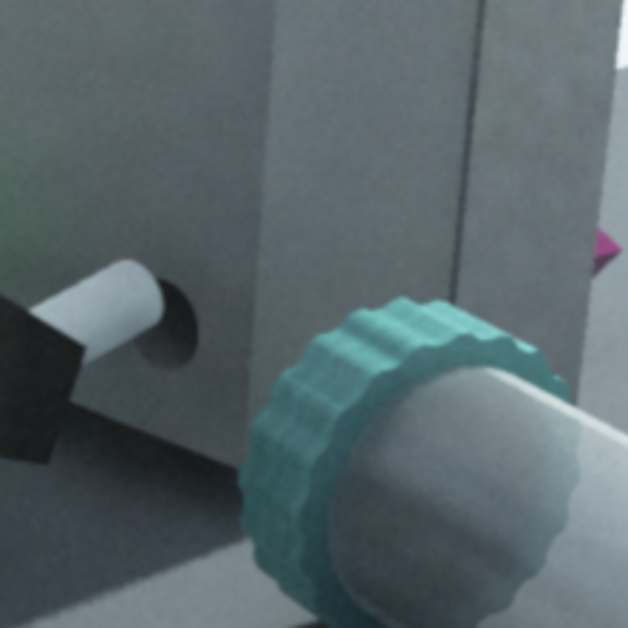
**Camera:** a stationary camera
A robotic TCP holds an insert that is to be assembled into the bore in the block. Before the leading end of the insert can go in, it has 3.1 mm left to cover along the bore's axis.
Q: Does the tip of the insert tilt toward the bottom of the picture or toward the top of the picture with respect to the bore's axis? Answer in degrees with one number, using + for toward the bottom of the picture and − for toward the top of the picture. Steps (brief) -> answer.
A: Tip at [135, 293]
10 mm back along its center line: [59, 336]
If it were straight, that would be at [58, 317]
The difference has a component of 17.9 px toward the bottom of the picture
At about 11.25 px/mm, that's 17.9 / 11.25 = 1.6 mm
Its rear end leans asin(1.6 / 10) = 9° that way, so its tip points toward the top of the picture
Answer: -9
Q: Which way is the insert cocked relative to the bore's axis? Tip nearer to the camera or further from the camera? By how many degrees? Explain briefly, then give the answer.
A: Tip at [135, 293]
10 mm back along its center line: [59, 336]
If it were straight, that would be at [58, 317]
The difference has a component of 6.1 px further from the camera
At about 7.68 px/mm, that's 6.1 / 7.68 = 0.8 mm
Its rear end leans asin(0.8 / 10) = 5° that way, so its tip points nearer to the camera
Answer: Nearer, 5°
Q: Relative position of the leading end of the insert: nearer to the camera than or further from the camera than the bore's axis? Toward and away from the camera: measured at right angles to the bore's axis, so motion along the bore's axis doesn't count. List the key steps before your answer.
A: Tip at [135, 293], bore at [162, 324]
Gap along the axis ≈ 3.1 mm
Pushed straight in, it lands at [158, 286]
Its miss has a component of 7.5 px nearer to the camera
Scale that way ≈ 7.75 px/mm
Offset = 7.5 / 7.75 = 1.0 mm
Answer: Nearer
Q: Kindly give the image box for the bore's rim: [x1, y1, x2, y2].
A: [127, 278, 198, 370]
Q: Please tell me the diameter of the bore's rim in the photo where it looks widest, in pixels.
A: 95 px
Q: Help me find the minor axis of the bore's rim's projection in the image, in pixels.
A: 67 px
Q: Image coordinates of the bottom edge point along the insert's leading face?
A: [150, 326]
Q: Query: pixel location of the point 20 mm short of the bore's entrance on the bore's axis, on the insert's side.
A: [8, 374]
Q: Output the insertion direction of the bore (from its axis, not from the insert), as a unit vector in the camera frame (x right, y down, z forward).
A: [0.75, -0.22, 0.63]
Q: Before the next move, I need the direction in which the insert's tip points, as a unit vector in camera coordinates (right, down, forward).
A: [0.73, -0.38, 0.56]
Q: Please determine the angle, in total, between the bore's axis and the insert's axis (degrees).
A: 10°
